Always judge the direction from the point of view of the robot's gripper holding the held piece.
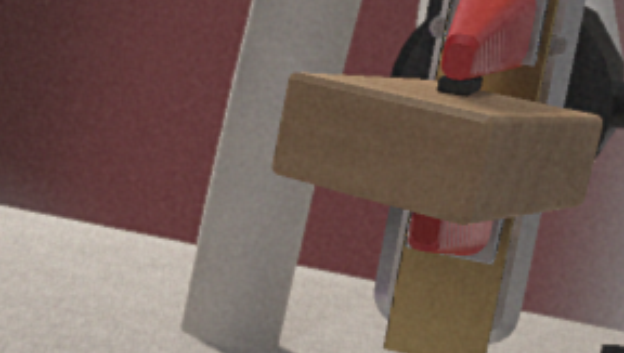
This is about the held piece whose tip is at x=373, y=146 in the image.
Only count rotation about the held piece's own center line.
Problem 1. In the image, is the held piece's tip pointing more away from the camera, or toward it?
toward
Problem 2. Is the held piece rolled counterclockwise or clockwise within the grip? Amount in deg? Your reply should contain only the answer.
counterclockwise, 1°
